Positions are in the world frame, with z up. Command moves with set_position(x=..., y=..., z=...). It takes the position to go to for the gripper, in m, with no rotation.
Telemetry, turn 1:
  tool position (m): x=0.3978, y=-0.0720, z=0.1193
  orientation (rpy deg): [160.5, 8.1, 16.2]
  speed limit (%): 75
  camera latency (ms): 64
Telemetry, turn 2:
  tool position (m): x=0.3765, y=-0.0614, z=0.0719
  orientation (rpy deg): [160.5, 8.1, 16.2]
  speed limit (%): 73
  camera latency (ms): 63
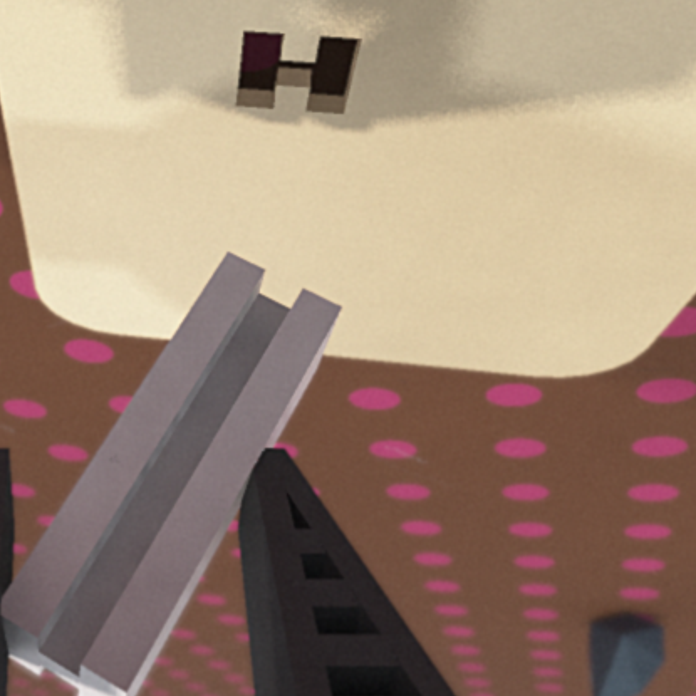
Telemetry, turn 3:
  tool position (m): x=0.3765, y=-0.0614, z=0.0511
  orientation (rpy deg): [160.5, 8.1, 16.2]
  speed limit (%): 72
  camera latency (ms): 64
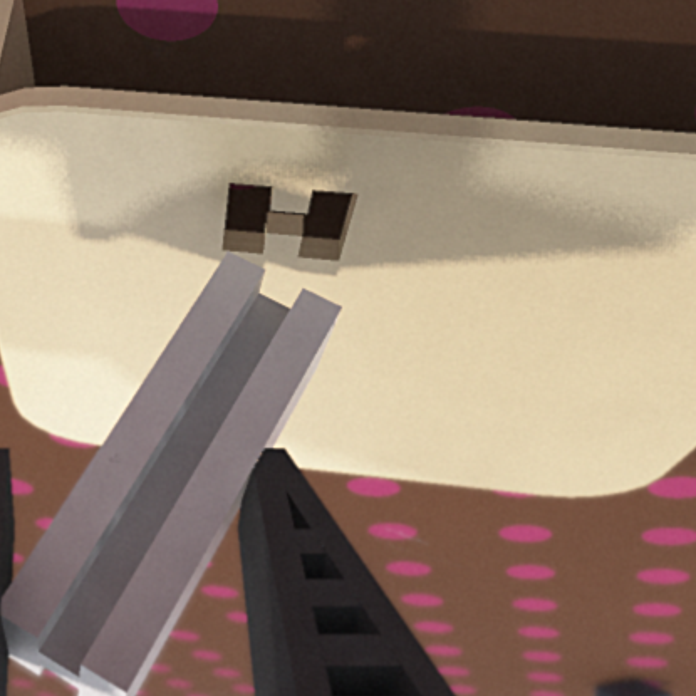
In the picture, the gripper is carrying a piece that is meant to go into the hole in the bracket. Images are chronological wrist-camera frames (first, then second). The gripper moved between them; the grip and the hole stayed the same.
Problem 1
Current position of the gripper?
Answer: x=0.3765, y=-0.0614, z=0.0511
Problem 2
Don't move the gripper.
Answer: set_position(x=0.3765, y=-0.0614, z=0.0511)
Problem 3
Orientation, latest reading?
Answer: [160.5, 8.1, 16.2]
